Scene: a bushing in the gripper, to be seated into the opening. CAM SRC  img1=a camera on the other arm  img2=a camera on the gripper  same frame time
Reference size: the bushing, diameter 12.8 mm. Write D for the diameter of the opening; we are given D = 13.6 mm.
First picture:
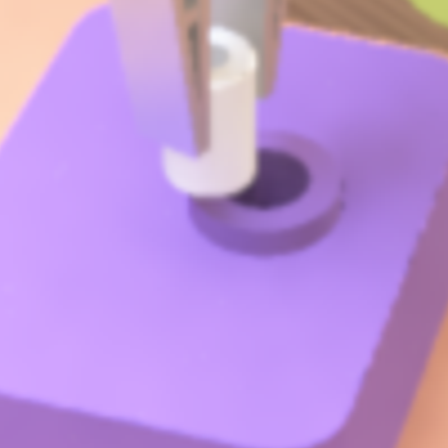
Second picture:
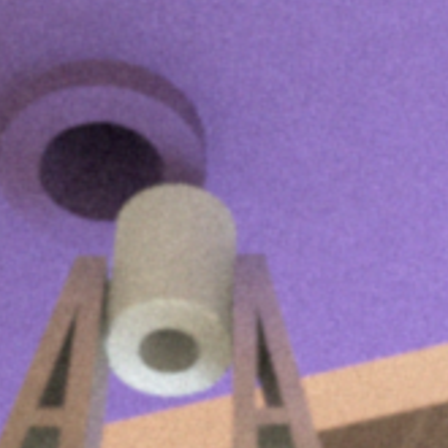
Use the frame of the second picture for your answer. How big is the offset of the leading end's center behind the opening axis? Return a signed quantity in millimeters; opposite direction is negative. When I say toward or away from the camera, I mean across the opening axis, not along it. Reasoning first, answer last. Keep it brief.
The second picture: leading end at [176, 232], opening at [101, 172]
The first picture: leading end at [209, 166], opening at [264, 178]
Let g be the gap along the axis, d the offset away from the second picture's camera, and s the offset to the right in the second picture
s ≈ 8.3 mm
In the second picture it looks 5.7 mm out along the axis: 0.61 g + 0.79 d - 0.03 s = 5.7
In the first picture it looks -7.6 mm across the axis (right is positive): -0.75 d - 0.66 s = -7.6
Solving: g = 6.1 mm, d = 2.8 mm
=> 2.8
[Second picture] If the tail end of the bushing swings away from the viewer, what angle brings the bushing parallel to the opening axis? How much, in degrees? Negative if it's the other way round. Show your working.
If it were straight, the bushing would be seen about 40° from end-on
It's seen about 38° from end-on
Its tail end leans 40 - 38 = 2° toward the viewer, so its leading end points away from the viewer
=> 2
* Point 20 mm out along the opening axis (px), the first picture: [260, 65]
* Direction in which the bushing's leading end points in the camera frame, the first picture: [-0.06, 0.63, 0.77]
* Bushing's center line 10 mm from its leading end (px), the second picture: [172, 293]
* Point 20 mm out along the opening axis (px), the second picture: [92, 295]
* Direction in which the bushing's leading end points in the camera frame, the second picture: [-0.01, -0.67, 0.75]
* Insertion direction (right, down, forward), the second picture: [-0.03, -0.68, 0.73]
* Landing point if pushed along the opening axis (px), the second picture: [176, 197]
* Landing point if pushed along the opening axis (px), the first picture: [211, 199]
